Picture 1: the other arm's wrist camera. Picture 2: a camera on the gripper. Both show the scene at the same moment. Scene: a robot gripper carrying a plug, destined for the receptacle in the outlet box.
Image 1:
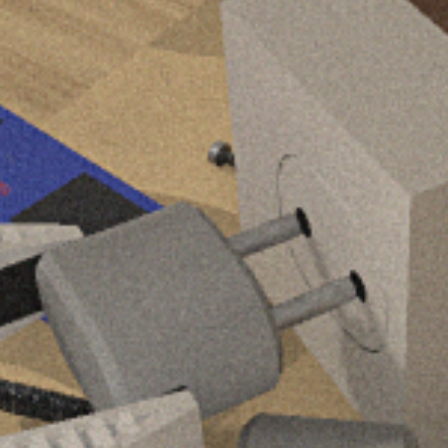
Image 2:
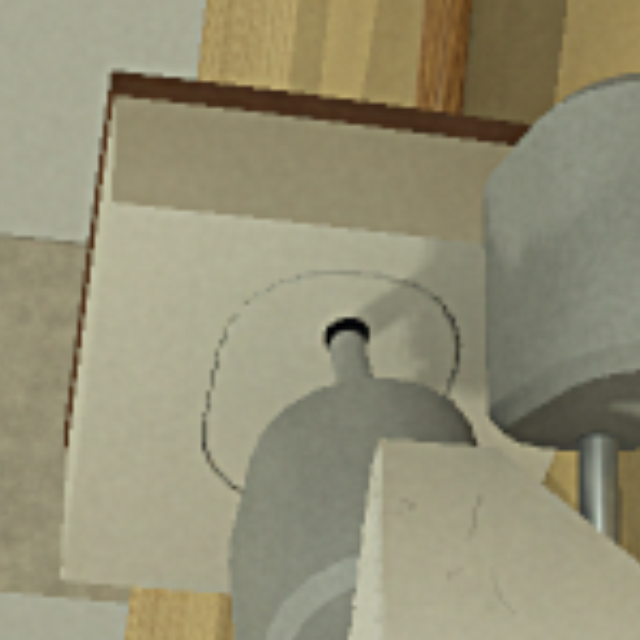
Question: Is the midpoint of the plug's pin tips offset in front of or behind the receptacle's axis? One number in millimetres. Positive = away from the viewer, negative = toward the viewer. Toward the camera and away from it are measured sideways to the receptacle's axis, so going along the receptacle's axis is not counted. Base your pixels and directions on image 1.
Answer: -0.1
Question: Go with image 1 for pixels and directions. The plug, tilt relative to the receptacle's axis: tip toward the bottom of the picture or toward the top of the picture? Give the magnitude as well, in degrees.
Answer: 0°
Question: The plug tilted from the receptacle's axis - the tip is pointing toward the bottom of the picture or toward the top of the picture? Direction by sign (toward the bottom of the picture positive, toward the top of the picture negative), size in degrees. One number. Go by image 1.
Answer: 0
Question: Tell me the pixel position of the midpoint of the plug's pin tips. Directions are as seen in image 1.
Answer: (323, 254)
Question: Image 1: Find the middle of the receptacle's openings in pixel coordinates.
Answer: (329, 253)
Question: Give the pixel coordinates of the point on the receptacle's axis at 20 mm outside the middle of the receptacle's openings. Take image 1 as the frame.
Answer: (226, 295)
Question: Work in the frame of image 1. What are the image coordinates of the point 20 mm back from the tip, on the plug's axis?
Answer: (219, 296)
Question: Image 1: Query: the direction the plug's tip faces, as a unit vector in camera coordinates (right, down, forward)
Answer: [0.86, -0.37, 0.34]
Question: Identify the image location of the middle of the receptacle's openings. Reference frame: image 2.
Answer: (330, 397)
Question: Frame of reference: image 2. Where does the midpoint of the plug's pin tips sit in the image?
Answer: (329, 404)
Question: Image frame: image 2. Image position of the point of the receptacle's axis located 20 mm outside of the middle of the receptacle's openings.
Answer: (351, 508)
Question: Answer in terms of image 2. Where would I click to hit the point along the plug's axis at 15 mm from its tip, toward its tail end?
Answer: (345, 485)
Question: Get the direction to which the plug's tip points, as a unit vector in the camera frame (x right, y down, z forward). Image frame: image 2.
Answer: [0.00, -0.54, 0.84]
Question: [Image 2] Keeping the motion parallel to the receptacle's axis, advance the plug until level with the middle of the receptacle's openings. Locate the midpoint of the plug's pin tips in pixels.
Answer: (328, 398)
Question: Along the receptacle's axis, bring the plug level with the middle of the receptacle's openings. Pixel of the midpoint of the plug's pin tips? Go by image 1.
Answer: (329, 252)
